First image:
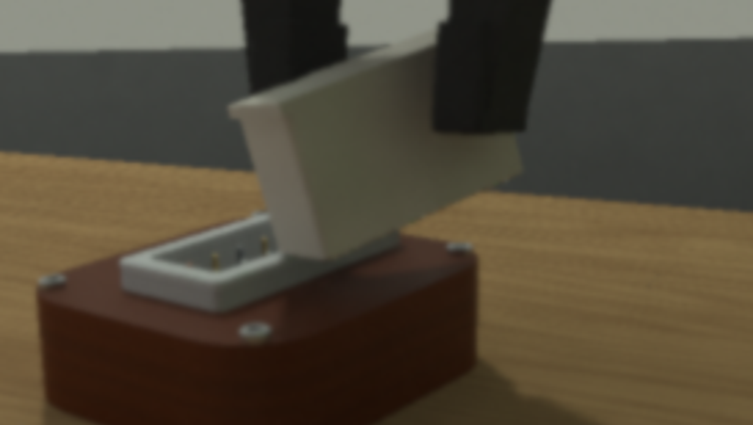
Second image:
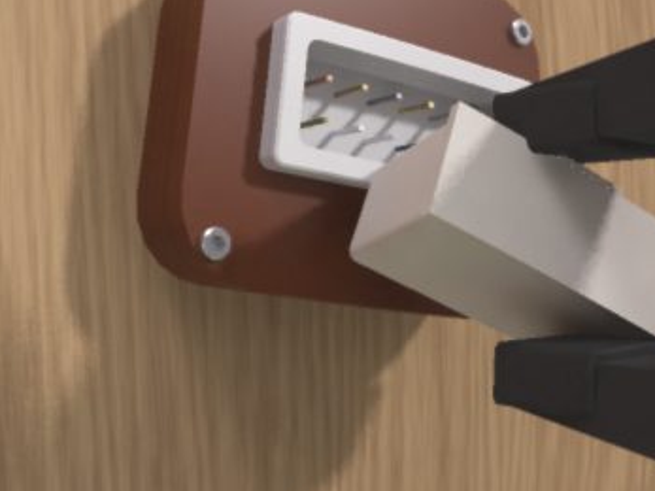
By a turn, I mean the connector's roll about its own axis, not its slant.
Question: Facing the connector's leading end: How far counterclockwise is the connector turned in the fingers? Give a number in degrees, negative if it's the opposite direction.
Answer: +25
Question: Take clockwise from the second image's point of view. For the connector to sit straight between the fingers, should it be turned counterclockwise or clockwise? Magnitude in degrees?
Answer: 25° counterclockwise
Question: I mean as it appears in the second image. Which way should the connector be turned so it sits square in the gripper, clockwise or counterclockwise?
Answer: Counterclockwise
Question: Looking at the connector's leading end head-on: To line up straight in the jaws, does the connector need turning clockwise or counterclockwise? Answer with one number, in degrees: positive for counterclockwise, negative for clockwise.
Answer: -25
